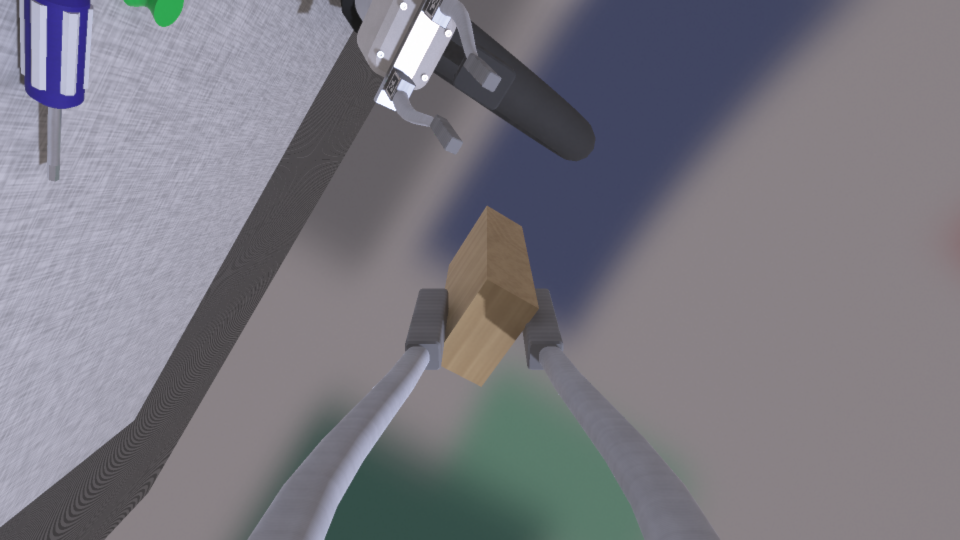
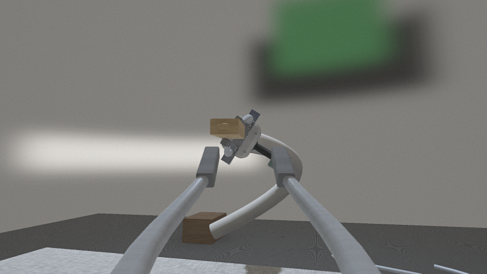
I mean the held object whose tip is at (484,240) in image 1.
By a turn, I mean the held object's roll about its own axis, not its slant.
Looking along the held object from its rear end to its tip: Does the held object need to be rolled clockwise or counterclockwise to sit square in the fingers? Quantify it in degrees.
Counterclockwise, 31.6°

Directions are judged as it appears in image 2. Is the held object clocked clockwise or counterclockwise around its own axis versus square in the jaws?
Counterclockwise
